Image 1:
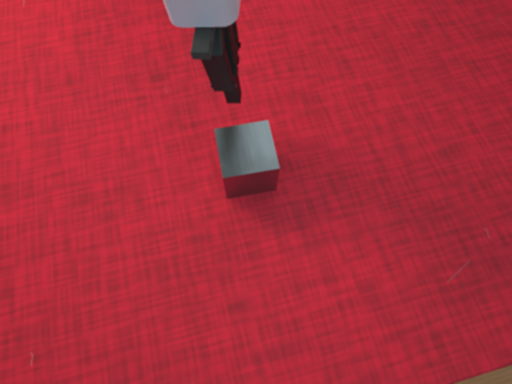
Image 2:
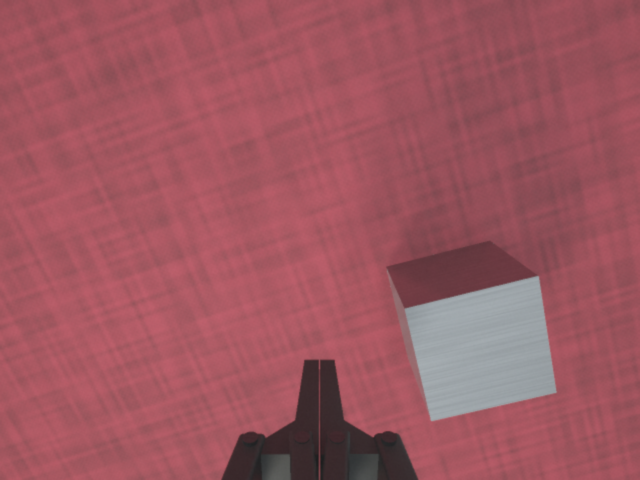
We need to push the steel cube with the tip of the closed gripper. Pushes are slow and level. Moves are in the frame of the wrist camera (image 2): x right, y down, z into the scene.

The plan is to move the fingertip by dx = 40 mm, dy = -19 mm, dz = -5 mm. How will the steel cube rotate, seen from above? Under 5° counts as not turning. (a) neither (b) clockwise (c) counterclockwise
b

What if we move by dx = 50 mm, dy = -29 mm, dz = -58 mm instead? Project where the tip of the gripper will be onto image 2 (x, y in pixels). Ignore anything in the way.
(511, 325)

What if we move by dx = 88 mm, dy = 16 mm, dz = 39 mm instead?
(507, 384)

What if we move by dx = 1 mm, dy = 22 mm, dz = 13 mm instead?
(322, 418)

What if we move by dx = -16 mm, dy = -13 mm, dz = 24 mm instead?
(281, 327)
